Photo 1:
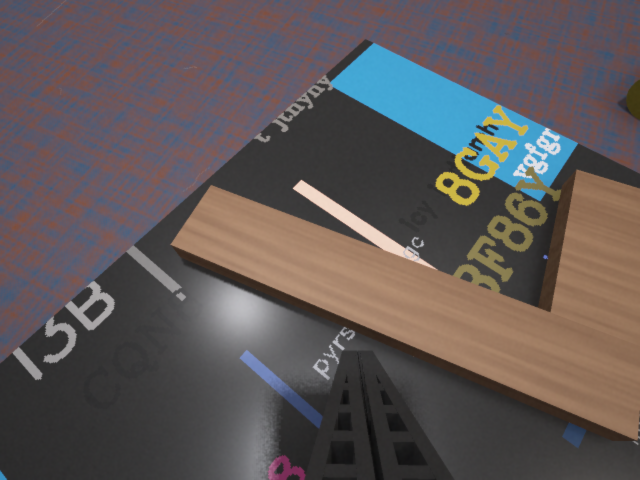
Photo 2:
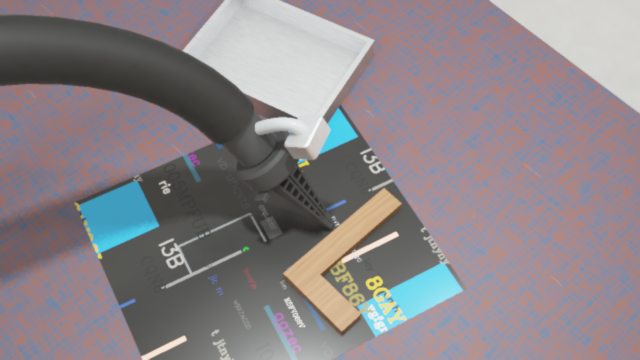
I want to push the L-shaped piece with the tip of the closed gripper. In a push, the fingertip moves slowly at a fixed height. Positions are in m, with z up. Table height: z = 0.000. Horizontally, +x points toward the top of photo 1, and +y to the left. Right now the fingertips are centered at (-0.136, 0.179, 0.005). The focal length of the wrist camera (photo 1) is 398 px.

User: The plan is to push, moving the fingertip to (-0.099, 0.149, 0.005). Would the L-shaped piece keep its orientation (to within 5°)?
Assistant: No

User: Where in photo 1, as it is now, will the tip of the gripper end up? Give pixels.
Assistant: (429, 256)

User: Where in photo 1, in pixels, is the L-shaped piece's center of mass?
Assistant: (449, 285)
